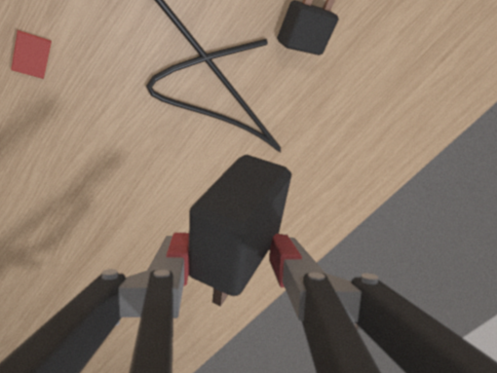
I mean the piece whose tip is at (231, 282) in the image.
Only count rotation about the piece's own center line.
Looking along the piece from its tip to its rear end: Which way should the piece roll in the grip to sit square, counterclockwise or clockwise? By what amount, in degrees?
28° clockwise
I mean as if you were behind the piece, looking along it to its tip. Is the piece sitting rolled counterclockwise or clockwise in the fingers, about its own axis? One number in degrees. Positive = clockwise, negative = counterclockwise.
28
